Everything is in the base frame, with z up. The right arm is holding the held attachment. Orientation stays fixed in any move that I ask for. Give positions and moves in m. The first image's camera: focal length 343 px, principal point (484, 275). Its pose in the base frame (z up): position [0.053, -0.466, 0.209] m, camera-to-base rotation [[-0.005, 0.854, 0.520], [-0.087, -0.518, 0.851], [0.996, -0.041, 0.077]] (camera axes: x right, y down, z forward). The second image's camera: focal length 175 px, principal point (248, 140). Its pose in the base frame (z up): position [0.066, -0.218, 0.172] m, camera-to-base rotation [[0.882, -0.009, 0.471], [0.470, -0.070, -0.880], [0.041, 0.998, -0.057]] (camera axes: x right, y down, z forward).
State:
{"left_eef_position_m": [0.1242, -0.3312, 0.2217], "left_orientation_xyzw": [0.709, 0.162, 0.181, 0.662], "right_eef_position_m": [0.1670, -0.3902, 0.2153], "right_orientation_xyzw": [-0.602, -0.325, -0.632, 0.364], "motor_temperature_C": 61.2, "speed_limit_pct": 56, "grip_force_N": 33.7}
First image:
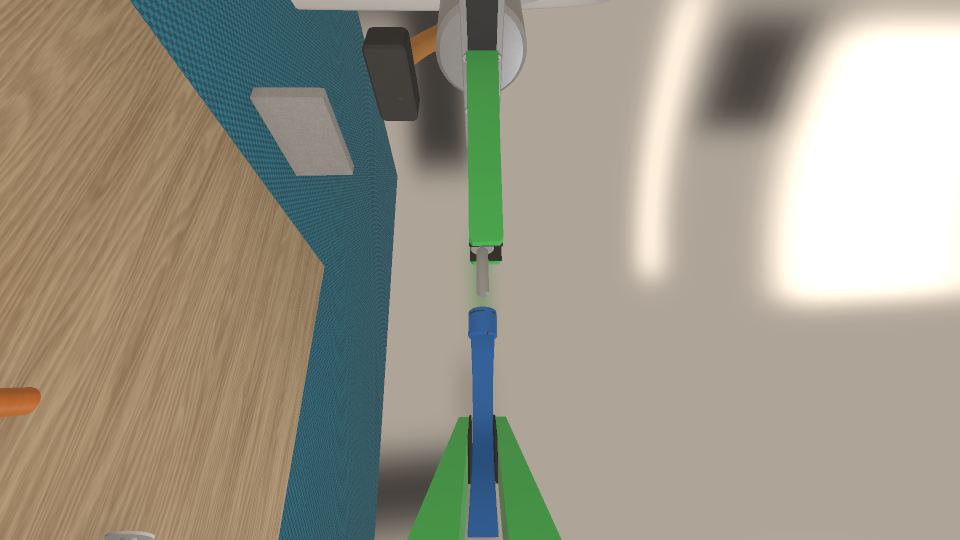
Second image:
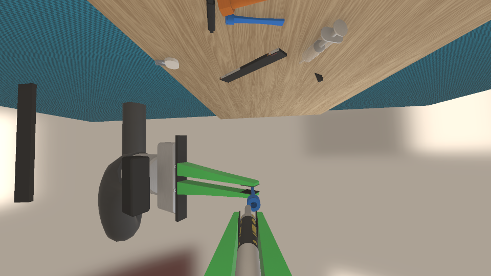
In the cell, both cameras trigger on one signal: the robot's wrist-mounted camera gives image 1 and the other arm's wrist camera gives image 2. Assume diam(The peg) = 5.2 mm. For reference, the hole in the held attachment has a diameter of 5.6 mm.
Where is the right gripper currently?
[0.1670, -0.3902, 0.2153]
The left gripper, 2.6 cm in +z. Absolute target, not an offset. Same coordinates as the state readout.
[0.1242, -0.3312, 0.2477]
